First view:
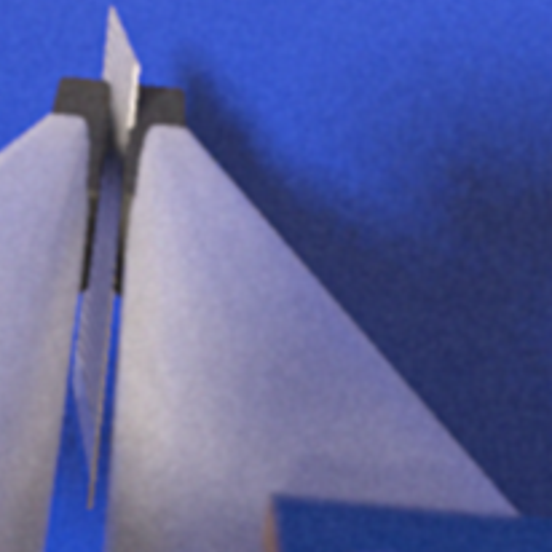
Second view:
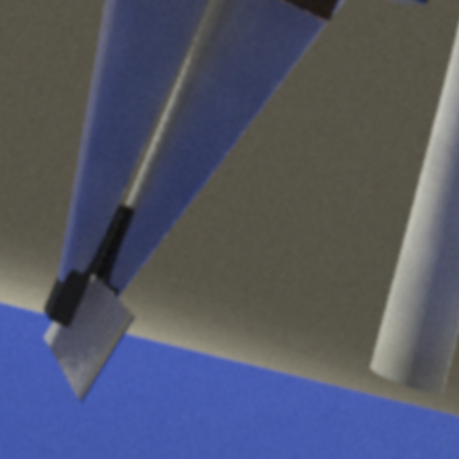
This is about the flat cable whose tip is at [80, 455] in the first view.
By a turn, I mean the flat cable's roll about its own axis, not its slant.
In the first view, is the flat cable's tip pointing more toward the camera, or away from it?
Away
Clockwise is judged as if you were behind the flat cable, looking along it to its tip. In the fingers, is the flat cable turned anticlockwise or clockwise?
Anticlockwise
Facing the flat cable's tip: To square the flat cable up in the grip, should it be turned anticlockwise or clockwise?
Anticlockwise
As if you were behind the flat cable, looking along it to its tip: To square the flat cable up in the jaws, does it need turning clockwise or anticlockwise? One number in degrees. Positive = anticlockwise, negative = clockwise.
-9
